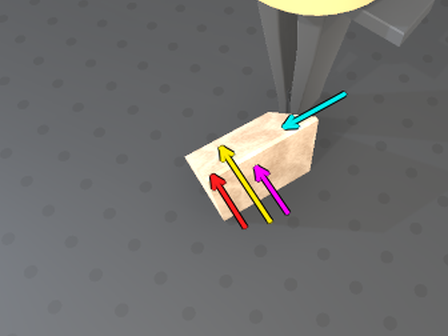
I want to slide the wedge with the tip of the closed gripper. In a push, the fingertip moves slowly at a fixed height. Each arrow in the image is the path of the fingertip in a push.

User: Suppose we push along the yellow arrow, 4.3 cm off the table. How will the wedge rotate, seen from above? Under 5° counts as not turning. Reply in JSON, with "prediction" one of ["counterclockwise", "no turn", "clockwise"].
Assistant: {"prediction": "clockwise"}
